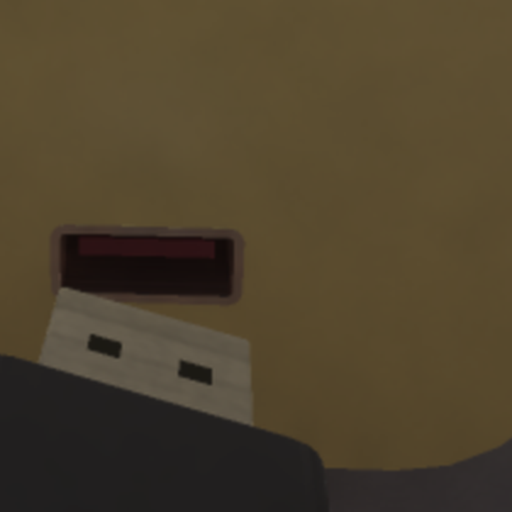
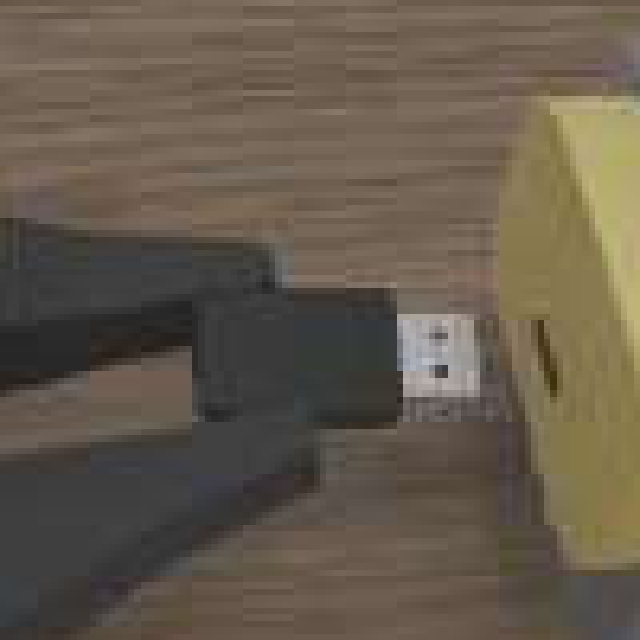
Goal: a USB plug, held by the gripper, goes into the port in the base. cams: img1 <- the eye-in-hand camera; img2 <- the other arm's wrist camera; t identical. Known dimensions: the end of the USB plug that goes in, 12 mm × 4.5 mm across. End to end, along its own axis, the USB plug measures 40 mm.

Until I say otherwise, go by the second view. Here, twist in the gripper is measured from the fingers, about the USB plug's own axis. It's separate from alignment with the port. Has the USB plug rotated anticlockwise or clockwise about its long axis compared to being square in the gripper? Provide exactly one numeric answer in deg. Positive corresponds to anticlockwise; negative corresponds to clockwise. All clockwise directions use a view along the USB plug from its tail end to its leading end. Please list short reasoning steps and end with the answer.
Across its leading end, its midline runs from (469,318) to (477,399)
Square in the fingers, that would run from (466,323) to (480,395)
So it's rolled about 14° clockwise
Answer: -14
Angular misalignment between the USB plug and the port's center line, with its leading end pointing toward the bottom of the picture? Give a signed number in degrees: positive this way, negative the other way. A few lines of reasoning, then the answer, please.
Leading end at (473,358)
30 mm back along its center line: (266,359)
If it were straight, that would be at (265,382)
The difference has a component of 22.6 px toward the top of the picture
At about 7.22 px/mm, that's 22.6 / 7.22 = 3.1 mm
Its tail end leans asin(3.1 / 30) = 6° that way, so its leading end points toward the bottom of the picture
Answer: 6
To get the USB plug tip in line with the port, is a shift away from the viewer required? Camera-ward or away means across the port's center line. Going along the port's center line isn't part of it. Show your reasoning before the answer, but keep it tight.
The second view: leading end at (473,358), port at (546,355)
The first view: leading end at (146,344), port at (146,265)
Let g be the gap along the axis, d the offset away from the second view's camera, and s the offset downward in the second view
s ≈ -0.7 mm
In the second view it looks 10.4 mm out along the axis: 0.95 g + 0.3 d = 10.4
In the first view it looks 4.7 mm out along the axis: 0.53 g + 0.75 d + 0.41 s = 4.7
Solving: g = 11.4 mm, d = -1.4 mm
Answer: Yes
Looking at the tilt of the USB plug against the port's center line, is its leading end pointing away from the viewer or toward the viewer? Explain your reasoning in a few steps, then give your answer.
If it were straight, the USB plug would be seen about 75° from end-on
It's seen about 71° from end-on
Its tail end leans 75 - 71 = 4° toward the viewer, so its leading end points away from the viewer
Answer: Away
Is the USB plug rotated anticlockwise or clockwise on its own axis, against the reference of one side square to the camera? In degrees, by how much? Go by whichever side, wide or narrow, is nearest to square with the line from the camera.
Hard to tell from this view: somewhere between 11° clockwise and 24° anticlockwise. I'd look again from closer, or from another side.
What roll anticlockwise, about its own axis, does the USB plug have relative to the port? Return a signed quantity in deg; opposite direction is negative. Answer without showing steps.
-14
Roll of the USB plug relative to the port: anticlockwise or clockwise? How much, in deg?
Clockwise, 14°
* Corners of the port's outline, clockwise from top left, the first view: (60,232), (234,237), (232,296), (60,291)
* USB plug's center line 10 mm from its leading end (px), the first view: (134,438)
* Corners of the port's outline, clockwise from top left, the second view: (539,311), (560,384), (553,400), (533,328)
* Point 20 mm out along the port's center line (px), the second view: (413,370)
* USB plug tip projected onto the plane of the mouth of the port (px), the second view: (548,350)
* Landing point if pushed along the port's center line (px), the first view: (147,246)
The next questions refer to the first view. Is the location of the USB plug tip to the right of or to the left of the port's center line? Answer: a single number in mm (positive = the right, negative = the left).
0.0
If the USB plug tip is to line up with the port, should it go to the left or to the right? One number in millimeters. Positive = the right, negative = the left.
0.0
